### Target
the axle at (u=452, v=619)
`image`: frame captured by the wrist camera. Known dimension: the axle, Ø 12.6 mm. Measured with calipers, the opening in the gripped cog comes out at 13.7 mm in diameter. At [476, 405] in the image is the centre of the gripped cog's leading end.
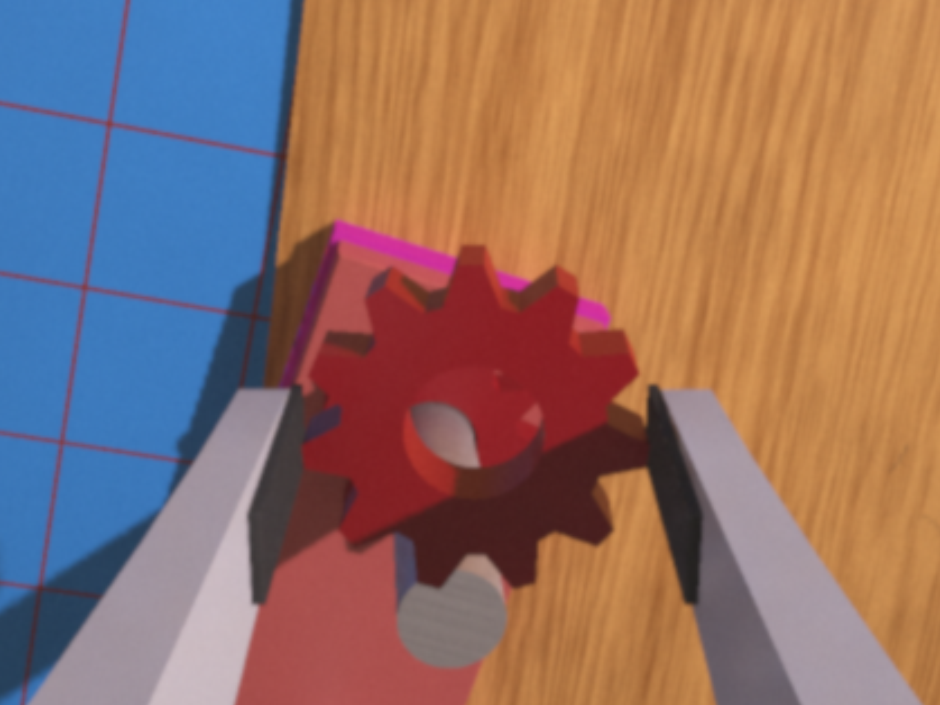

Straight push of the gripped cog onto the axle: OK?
Not yet. Swing the gripped cog's tail end 6.2° to the right and 2.0° away from the viewer, pivoting on its leading end. Move the gripped cog 6 mm to the left and 29 mm away from the viewer. Then push it straight on.
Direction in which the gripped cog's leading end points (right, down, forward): [0.03, -0.23, 0.97]
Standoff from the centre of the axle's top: 9 mm
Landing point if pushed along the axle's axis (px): [469, 374]
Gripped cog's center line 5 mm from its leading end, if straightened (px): [480, 425]
